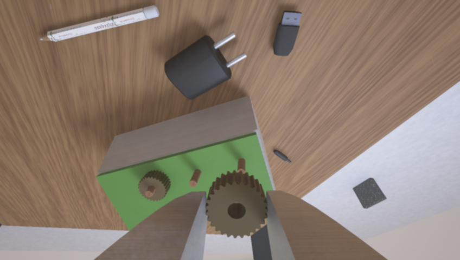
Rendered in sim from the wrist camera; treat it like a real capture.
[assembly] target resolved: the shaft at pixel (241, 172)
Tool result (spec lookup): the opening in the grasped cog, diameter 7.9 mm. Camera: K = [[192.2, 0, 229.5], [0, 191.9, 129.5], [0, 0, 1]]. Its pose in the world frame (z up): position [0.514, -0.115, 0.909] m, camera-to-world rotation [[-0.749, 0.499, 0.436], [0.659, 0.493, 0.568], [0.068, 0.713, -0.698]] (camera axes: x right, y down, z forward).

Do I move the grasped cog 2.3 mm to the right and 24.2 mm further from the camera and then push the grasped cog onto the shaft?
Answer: No. Swing the grasped cog's rear end 3° to the left and 9° further from the camera, pivoting on its leading end. Then make that move, and slide it straight on.
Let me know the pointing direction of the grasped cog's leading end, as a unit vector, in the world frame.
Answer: [0.31, 0.47, -0.83]
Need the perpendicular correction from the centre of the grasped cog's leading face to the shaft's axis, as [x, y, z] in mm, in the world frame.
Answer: [13.8, 17.0, 10.6]
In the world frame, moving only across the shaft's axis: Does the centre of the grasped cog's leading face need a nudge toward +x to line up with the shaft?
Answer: Yes
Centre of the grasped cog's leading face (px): (236, 196)
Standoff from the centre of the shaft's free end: 58.9 mm
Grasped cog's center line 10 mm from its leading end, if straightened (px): (235, 210)
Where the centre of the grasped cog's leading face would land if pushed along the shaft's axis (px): (239, 145)
